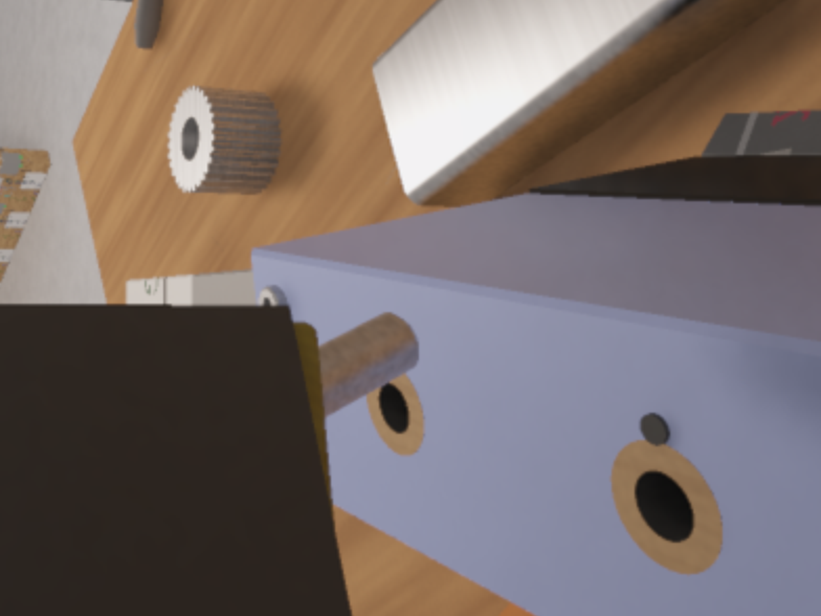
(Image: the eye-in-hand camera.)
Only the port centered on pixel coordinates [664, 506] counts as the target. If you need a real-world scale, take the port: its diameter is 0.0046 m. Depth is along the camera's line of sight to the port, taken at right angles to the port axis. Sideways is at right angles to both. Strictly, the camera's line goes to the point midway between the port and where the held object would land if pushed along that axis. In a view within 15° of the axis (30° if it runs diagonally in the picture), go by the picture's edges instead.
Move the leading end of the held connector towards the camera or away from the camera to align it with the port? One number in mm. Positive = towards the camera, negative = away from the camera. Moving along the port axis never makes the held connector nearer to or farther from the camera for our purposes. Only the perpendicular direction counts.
3
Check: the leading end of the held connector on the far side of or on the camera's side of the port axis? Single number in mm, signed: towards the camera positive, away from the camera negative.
-3
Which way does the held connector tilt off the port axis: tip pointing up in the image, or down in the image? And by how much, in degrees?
11° up
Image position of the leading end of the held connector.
(403, 337)
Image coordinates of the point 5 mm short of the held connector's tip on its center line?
(345, 368)
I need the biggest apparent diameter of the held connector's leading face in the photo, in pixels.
44
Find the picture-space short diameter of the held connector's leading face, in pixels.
24
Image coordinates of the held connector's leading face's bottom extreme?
(414, 356)
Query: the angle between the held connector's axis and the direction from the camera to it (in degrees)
55
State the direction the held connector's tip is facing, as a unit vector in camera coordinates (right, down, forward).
[0.80, -0.30, 0.51]
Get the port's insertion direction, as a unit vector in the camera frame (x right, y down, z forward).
[0.87, -0.13, 0.47]
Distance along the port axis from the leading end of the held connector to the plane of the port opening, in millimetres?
12 mm
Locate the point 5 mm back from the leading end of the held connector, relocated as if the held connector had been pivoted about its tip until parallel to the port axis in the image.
(339, 354)
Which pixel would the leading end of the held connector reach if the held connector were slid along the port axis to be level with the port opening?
(544, 299)
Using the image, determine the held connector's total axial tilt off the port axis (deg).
11
